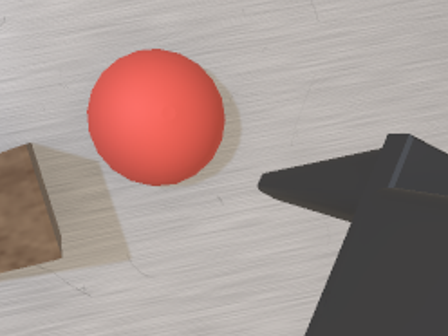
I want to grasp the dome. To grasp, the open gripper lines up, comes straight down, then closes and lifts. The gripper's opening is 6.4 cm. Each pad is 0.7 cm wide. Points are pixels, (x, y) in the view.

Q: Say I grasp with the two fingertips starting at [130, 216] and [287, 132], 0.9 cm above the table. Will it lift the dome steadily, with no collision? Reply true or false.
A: false
